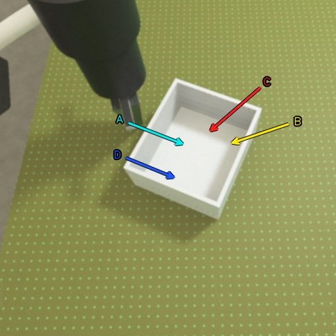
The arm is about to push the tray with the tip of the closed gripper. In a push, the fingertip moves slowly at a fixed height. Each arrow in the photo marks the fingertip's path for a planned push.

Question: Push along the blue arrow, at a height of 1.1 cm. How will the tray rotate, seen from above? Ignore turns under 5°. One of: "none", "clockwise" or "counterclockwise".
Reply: counterclockwise
